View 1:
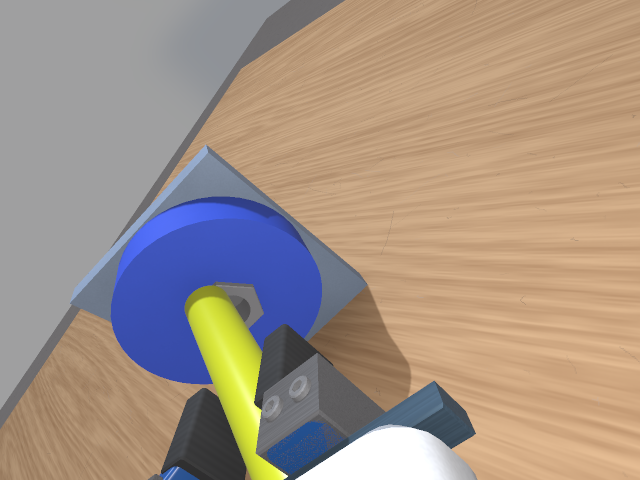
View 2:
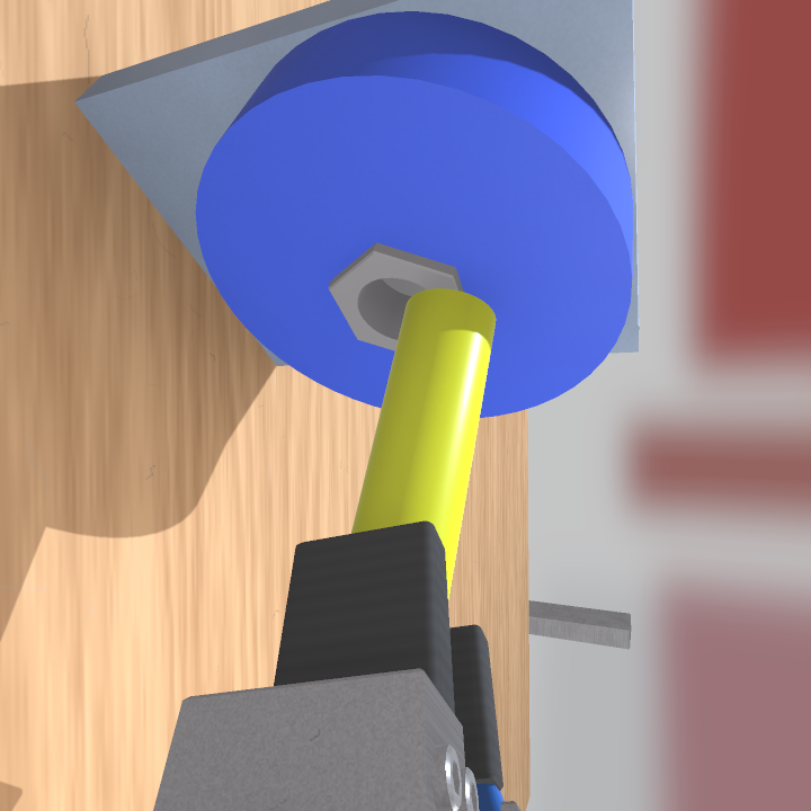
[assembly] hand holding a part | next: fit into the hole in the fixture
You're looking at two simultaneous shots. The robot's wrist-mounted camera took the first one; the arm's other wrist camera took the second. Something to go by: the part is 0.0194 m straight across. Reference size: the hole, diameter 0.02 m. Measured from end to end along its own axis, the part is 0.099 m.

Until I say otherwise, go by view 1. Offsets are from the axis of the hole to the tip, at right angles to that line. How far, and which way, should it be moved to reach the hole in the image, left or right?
8.8 mm right

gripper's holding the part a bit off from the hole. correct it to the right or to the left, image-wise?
to the right

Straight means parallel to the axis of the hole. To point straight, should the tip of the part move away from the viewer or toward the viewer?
toward

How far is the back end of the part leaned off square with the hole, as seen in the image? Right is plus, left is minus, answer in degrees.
10.3°

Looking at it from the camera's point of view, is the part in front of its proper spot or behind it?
front
